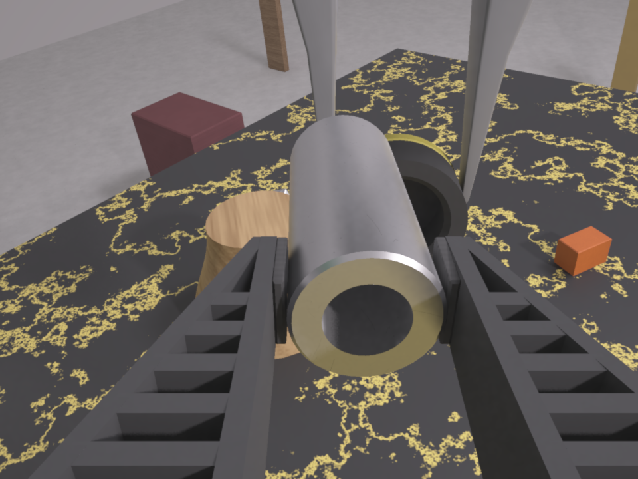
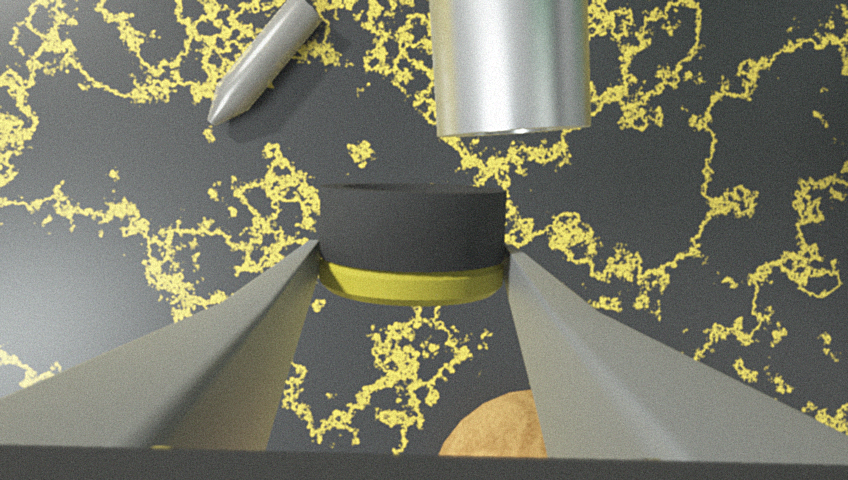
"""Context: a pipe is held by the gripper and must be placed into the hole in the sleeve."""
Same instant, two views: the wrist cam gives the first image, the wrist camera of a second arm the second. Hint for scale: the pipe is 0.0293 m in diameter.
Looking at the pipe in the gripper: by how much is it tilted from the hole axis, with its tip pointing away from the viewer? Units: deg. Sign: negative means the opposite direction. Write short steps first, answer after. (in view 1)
If it were straight, the pipe would be seen about 24° from end-on
It's seen about 25° from end-on
Its rear end leans 25 - 24 = 1° away from the viewer, so its tip points toward the viewer
So: -1

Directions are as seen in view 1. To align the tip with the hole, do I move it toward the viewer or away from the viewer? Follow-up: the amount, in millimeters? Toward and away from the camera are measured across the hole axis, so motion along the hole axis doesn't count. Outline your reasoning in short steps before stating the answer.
View 1: tip at (341, 164), hole at (398, 223)
View 2: tip at (512, 131), hole at (413, 187)
Let g be the gap along the axis, d the offset away from view 1's camera, and s the offset to the right in view 1
s ≈ -16.4 mm
In view 1 it looks -18.6 mm out along the axis: 0.5 g + 0.86 d + 0.08 s = -18.6
In view 2 it looks 11.2 mm out along the axis: 1.0 g + 0.05 d = 11.2
Solving: g = 12.6 mm, d = -27.4 mm
So: away, 27.4 mm

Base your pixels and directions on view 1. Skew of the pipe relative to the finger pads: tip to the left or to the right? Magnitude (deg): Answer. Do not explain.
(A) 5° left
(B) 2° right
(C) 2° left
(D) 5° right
C

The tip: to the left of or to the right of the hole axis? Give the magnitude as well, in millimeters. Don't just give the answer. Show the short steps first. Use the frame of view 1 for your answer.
Tip at (341, 164), hole at (398, 223)
Gap along the axis ≈ 12.6 mm
Pushed straight in, it lands at (342, 147)
Its miss has a component of 52.3 px to the left
Scale that way ≈ 3.19 px/mm
Offset = 52.3 / 3.19 = 16.4 mm
So: left, 16.4 mm
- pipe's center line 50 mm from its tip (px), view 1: (357, 263)
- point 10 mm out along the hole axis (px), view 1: (400, 239)
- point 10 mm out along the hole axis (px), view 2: (414, 145)
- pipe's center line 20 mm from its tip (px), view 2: (508, 24)
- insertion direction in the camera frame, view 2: [-0.03, 0.99, 0.14]
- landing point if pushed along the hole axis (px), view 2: (509, 196)
